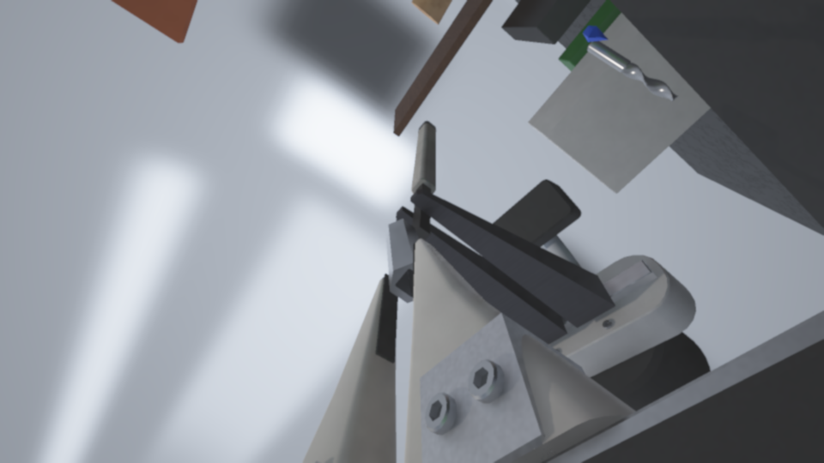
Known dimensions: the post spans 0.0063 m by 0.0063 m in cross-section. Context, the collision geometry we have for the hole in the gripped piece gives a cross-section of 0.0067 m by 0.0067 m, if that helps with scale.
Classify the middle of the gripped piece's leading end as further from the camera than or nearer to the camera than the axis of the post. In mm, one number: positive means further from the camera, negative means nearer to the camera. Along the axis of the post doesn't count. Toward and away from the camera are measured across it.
-4.5
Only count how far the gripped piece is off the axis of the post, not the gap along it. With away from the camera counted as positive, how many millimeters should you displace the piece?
4.5 mm
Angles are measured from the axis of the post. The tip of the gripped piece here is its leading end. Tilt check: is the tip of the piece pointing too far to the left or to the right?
left
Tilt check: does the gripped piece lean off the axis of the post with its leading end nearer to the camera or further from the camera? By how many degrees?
Further, 18°
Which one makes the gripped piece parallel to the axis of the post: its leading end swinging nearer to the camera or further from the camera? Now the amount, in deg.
Nearer, 18°
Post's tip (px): (420, 235)
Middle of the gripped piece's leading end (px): (400, 233)
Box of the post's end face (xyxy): [410, 226, 430, 243]
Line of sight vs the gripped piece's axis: 18°
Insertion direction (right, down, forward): [0.07, -0.56, 0.83]
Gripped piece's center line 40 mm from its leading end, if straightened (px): (390, 303)
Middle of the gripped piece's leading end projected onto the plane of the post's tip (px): (401, 224)
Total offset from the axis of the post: 9.9 mm
